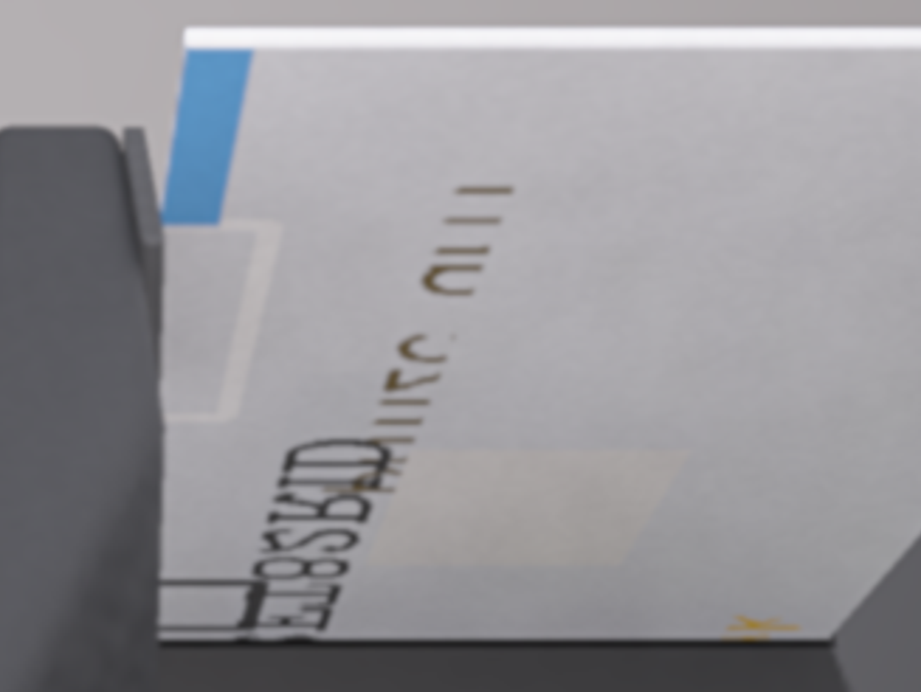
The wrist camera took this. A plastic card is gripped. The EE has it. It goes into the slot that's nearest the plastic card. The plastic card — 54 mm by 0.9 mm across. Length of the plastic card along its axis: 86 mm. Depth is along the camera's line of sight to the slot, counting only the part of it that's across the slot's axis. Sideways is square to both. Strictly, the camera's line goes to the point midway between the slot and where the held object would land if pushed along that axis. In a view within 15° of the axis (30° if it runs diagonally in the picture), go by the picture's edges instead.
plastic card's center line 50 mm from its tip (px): (603, 354)
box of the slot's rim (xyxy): [108, 626, 815, 642]
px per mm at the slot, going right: 14.2
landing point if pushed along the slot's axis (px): (460, 633)
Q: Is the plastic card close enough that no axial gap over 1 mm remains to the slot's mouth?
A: yes
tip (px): (460, 633)
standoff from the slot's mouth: 0.2 mm
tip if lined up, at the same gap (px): (461, 633)
